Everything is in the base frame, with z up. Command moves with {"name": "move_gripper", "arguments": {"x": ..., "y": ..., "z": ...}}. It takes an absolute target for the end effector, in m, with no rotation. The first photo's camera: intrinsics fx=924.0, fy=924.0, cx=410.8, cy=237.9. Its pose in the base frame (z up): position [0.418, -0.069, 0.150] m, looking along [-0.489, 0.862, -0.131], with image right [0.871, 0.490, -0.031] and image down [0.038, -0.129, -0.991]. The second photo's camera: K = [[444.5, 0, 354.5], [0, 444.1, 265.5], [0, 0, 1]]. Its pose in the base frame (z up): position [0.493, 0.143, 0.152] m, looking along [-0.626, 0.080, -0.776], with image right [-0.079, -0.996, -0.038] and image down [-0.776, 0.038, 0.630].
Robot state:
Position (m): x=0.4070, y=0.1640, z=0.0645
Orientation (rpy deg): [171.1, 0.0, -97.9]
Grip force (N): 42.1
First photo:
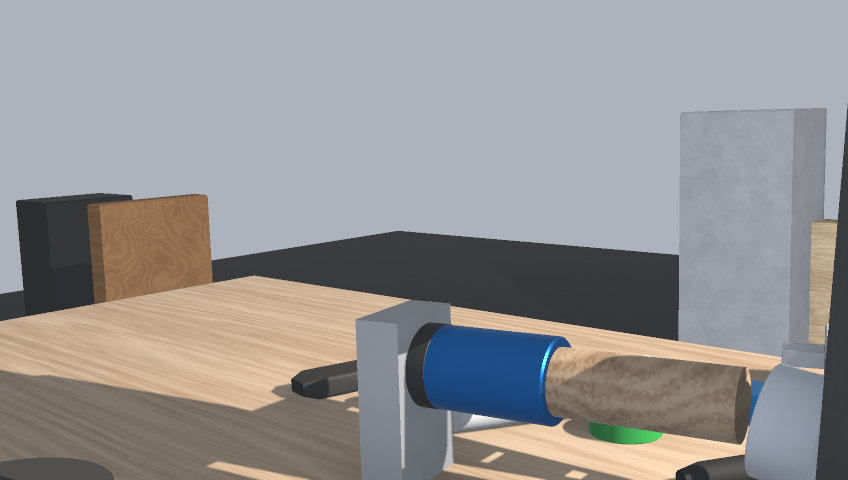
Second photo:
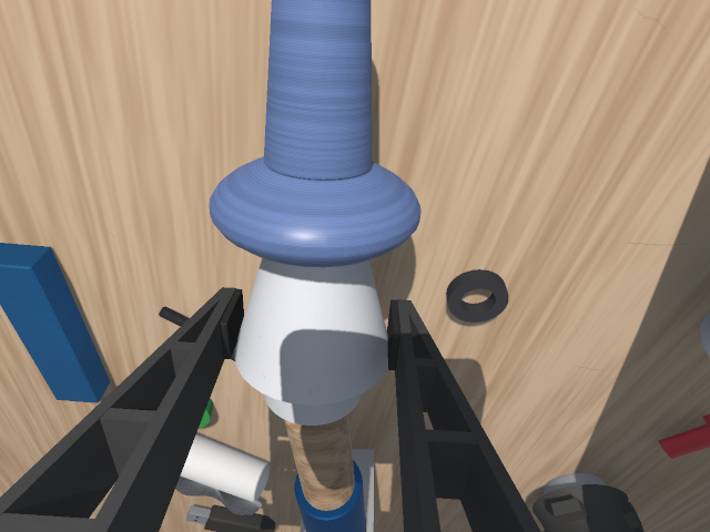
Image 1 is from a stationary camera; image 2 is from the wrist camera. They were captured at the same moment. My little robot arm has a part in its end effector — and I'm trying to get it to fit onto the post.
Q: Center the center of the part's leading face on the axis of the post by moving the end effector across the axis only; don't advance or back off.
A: {"name": "move_gripper", "arguments": {"x": 0.4070, "y": 0.1637, "z": 0.0675}}
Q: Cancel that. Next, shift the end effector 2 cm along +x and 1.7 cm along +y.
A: {"name": "move_gripper", "arguments": {"x": 0.4270, "y": 0.1810, "z": 0.0645}}
